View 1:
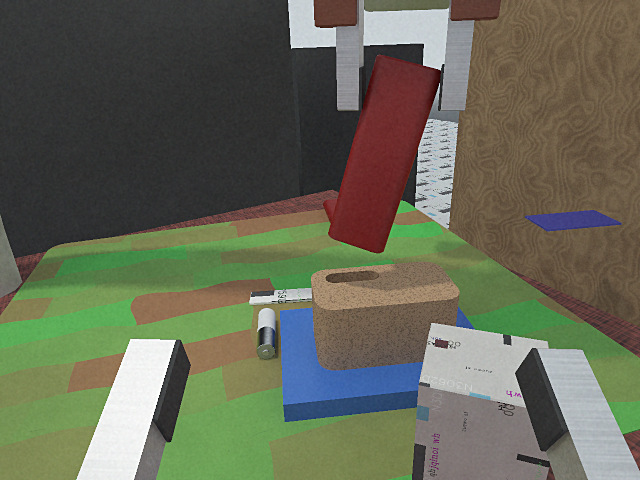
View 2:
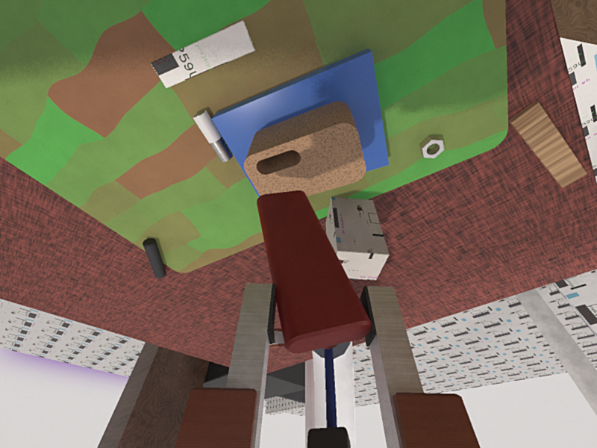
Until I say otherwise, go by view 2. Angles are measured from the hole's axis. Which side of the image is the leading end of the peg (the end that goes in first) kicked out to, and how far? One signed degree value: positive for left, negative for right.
14°

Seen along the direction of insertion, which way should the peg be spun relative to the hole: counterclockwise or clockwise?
It should be spun counterclockwise.

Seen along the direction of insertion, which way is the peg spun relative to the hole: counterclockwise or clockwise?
It's spun clockwise.

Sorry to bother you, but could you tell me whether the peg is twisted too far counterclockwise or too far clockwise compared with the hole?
Clockwise

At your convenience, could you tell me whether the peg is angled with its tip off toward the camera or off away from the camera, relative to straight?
Away

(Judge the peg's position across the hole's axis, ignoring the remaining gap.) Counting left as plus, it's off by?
-6.9 mm

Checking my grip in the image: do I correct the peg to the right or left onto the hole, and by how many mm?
Left, 6.9 mm

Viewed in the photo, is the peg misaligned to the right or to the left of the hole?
Right

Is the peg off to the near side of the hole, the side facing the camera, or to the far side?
far

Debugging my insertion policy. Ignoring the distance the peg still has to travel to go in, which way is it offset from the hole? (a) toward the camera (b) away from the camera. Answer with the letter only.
b
